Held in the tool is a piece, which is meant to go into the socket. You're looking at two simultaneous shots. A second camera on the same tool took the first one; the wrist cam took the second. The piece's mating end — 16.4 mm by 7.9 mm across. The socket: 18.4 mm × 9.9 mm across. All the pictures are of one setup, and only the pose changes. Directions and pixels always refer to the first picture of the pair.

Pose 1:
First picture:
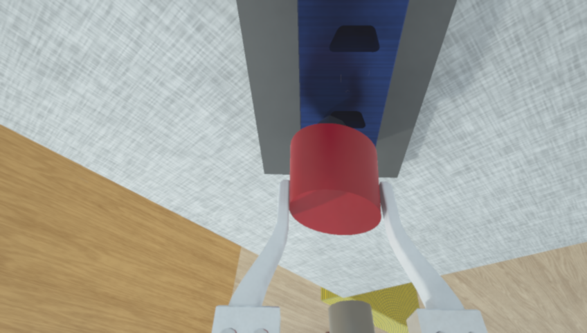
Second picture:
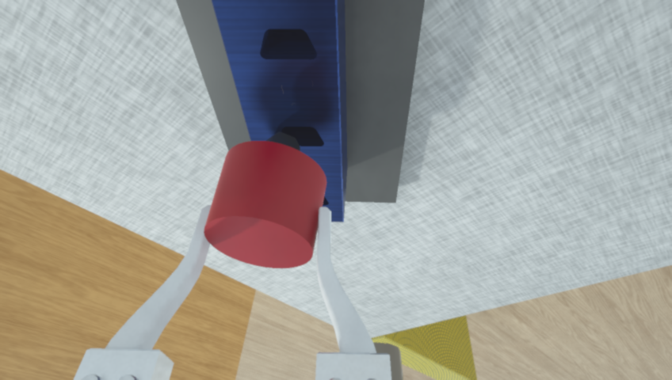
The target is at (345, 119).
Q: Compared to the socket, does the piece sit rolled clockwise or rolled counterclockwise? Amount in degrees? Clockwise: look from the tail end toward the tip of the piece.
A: Clockwise, 28 deg
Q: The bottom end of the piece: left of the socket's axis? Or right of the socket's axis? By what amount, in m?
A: Left, 0.0056 m
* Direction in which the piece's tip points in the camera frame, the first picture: [0.06, -0.75, 0.65]
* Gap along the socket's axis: 0.0014 m

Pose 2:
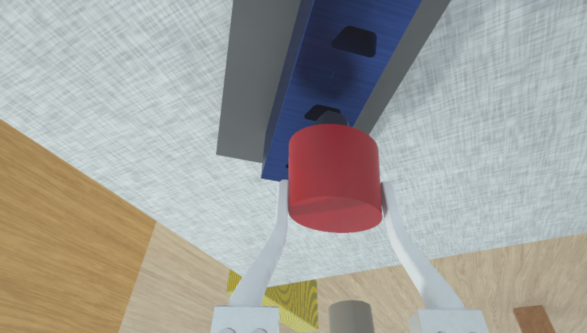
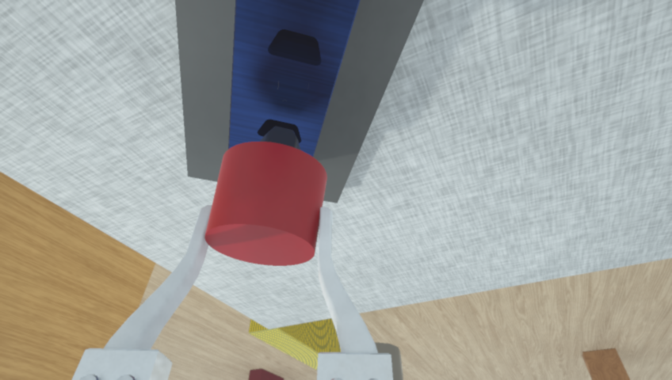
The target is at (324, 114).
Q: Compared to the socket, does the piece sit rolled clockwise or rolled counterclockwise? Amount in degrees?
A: Clockwise, 1 deg
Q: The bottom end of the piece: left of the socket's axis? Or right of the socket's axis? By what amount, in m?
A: Right, 0.0035 m
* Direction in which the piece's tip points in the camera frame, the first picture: [0.05, -0.81, 0.58]
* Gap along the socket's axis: 0.0081 m

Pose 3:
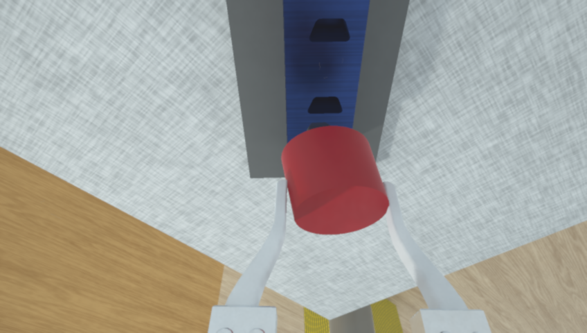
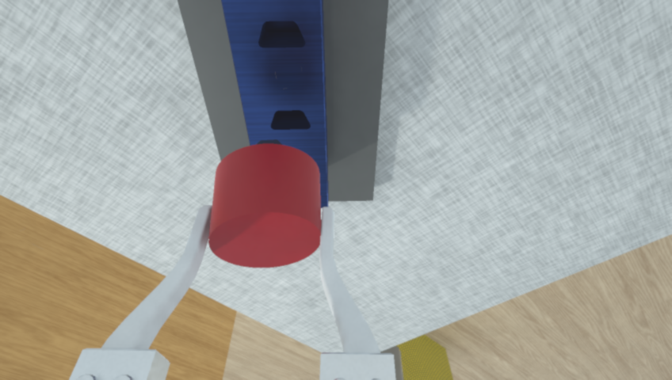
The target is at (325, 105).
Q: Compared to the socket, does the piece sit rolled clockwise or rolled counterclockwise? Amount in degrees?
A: Clockwise, 1 deg
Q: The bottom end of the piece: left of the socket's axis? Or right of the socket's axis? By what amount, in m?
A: Left, 0.0051 m
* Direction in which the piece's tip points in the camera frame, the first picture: [-0.12, -0.69, 0.71]
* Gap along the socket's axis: 0.0251 m

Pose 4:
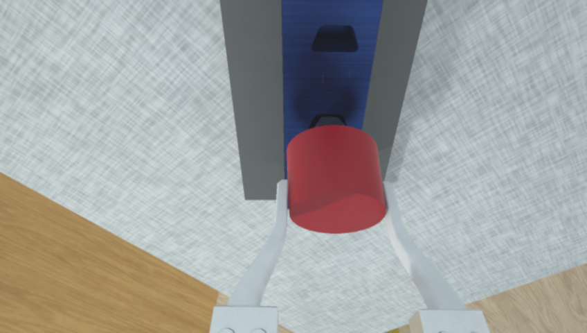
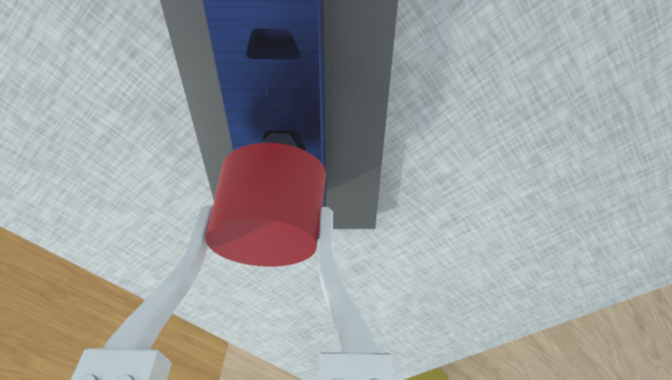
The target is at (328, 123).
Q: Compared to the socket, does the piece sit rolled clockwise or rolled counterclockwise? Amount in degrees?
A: 0 deg
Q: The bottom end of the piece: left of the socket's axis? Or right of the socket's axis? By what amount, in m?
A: Right, 0.0005 m
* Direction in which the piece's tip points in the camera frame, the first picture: [0.01, -0.76, 0.65]
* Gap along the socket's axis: 0.0021 m

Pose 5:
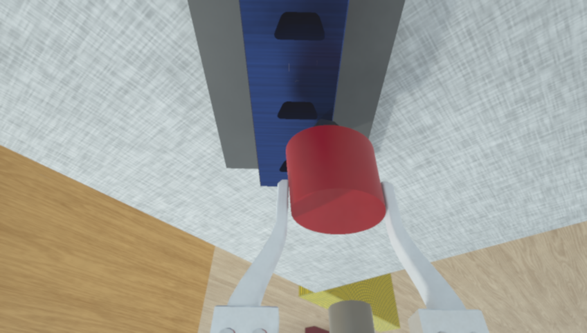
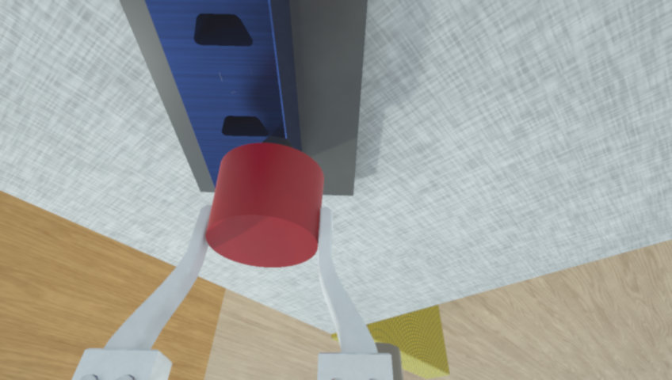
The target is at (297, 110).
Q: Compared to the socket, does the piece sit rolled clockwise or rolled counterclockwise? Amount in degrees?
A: Clockwise, 14 deg
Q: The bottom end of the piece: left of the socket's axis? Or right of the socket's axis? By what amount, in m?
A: Right, 0.0124 m
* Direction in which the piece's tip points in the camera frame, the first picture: [-0.02, -0.72, 0.69]
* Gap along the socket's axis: 0.0020 m
